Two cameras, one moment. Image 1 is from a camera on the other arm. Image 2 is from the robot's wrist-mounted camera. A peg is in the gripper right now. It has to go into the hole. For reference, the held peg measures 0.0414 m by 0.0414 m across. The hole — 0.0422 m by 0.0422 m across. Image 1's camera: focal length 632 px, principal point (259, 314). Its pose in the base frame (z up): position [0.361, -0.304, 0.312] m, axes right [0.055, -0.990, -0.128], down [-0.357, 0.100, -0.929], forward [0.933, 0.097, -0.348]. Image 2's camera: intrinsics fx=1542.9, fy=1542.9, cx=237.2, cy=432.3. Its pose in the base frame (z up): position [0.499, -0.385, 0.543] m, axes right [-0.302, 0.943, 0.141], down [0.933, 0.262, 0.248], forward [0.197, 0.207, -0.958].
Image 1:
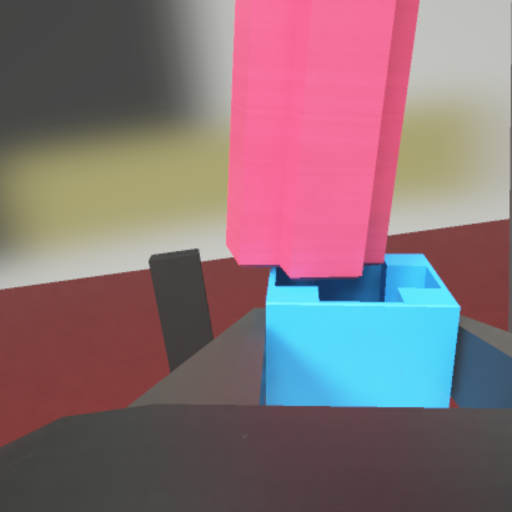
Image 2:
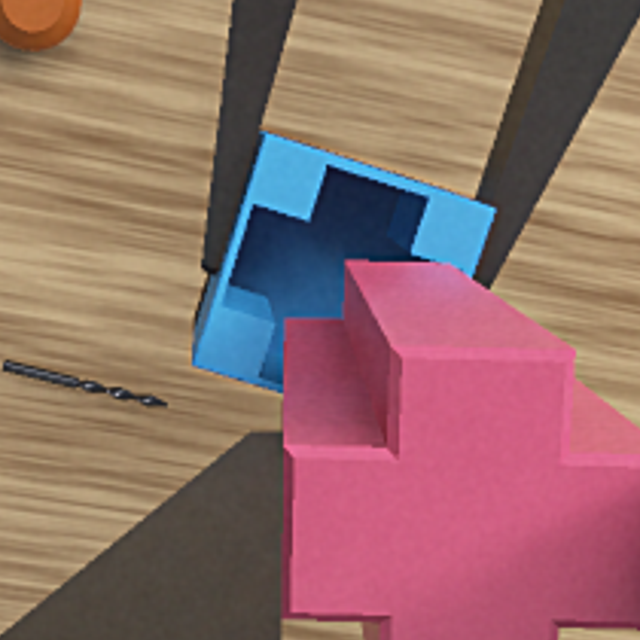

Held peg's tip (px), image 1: (302, 257)
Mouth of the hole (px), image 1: (354, 275)
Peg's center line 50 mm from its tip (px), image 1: (318, 71)
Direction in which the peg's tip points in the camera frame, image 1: [-0.06, 0.92, 0.38]
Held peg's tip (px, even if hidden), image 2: (392, 370)
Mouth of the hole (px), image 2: (342, 288)
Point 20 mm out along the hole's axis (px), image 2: (353, 302)
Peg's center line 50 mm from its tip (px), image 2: (413, 414)
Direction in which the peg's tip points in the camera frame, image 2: [0.03, -0.18, 0.98]
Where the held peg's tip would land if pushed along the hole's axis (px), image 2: (391, 369)
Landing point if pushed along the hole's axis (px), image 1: (302, 262)
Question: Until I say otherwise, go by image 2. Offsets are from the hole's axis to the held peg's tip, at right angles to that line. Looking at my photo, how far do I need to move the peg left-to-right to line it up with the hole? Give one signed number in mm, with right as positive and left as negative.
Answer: -9.5 mm
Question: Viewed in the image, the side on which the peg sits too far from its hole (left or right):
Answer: Right
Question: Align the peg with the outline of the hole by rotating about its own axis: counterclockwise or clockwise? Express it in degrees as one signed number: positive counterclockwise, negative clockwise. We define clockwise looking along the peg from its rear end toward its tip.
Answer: -16
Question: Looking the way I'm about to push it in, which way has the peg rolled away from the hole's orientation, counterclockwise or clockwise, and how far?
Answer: Counterclockwise, 16°.
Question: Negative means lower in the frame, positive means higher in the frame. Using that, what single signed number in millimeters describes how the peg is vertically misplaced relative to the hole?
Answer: -15.5 mm
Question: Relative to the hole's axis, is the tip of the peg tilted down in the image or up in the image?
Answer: Down
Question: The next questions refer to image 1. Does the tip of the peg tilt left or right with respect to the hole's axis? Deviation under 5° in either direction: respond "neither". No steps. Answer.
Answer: neither
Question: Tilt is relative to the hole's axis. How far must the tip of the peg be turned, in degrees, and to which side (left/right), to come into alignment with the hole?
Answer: 4 degrees, right
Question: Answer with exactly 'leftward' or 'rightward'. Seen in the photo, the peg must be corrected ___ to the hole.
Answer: rightward
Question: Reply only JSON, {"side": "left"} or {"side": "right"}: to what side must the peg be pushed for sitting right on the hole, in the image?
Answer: {"side": "right"}
